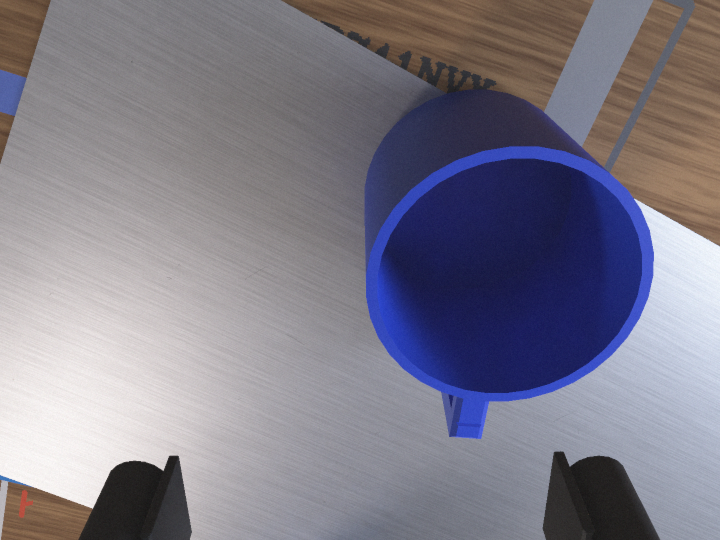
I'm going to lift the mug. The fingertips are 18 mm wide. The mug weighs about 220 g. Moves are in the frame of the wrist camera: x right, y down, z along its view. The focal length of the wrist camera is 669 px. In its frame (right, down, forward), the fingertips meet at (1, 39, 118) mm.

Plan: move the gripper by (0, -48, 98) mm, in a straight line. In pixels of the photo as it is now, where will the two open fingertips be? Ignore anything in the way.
(264, 244) and (462, 242)

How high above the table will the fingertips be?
63 mm

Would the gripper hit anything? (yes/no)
no

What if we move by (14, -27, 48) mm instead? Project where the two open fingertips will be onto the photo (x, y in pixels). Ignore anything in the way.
(292, 321) and (549, 318)

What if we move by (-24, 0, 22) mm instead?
(99, 458) and (402, 455)
